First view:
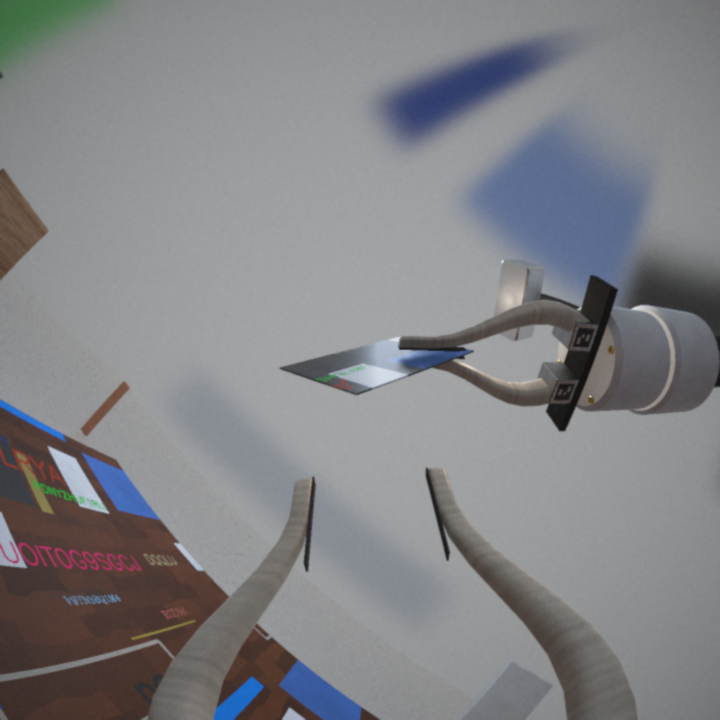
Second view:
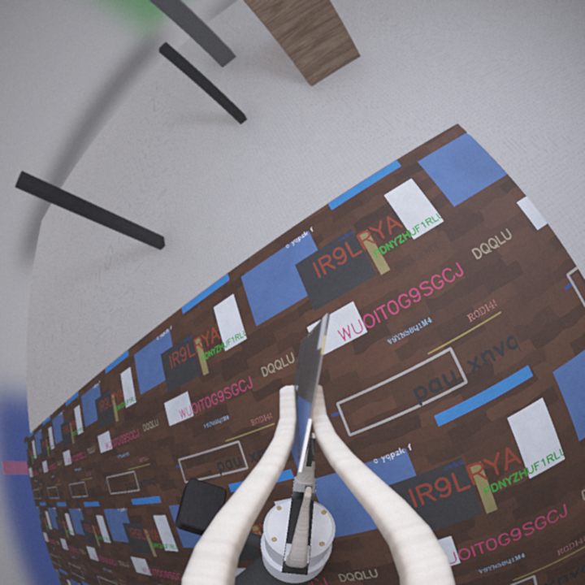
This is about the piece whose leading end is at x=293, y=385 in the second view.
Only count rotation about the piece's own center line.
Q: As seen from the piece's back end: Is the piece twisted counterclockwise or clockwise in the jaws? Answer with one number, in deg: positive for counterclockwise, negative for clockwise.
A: -14.9
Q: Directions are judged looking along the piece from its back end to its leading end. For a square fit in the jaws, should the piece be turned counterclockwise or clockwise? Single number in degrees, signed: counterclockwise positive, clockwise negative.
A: 14.9
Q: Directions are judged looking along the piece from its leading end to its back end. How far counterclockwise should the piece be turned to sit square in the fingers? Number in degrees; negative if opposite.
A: -14.9
